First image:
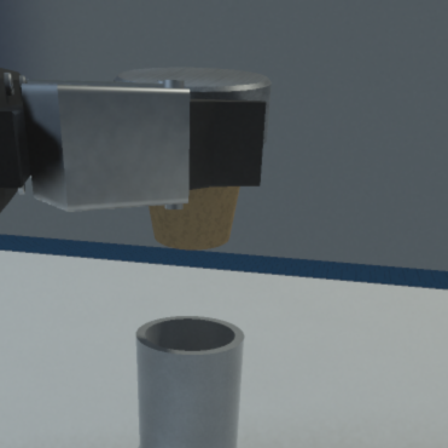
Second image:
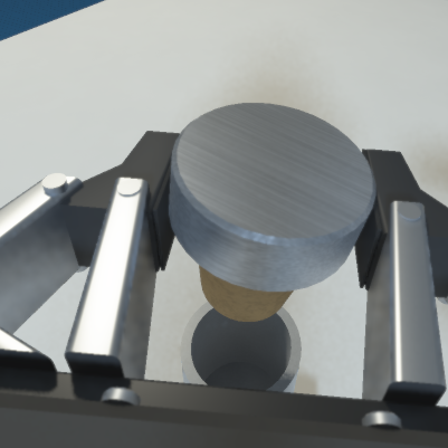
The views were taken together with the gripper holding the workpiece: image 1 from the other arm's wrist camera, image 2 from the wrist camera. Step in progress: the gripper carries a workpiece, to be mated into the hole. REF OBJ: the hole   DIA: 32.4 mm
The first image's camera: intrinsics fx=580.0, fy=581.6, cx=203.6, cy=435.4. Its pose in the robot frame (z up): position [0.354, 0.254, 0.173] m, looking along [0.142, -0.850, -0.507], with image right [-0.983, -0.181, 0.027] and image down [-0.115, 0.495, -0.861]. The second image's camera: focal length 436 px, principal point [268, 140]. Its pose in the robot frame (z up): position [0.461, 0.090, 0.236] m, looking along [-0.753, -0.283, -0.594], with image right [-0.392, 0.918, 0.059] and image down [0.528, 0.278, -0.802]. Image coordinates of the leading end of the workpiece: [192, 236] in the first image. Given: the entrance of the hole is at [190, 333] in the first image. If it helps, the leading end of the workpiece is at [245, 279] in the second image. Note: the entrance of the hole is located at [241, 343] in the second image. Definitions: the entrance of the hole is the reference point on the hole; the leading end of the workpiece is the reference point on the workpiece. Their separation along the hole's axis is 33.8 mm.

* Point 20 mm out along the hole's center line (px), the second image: [243, 308]

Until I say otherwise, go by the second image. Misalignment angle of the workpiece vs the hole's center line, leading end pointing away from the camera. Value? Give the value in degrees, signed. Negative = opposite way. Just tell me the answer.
+2
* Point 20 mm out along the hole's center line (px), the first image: [191, 278]
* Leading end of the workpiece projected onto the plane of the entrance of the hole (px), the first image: [190, 334]
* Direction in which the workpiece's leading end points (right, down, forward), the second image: [-0.18, 0.77, 0.61]
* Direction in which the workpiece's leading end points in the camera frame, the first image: [-0.02, 0.79, 0.61]
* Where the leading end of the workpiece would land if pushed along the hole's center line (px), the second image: [242, 343]

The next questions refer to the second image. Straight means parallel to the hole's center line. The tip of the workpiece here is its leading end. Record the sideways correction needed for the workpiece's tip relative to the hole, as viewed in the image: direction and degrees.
Right, 7°

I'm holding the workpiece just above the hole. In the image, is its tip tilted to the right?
No
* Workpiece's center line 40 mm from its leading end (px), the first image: [193, 96]
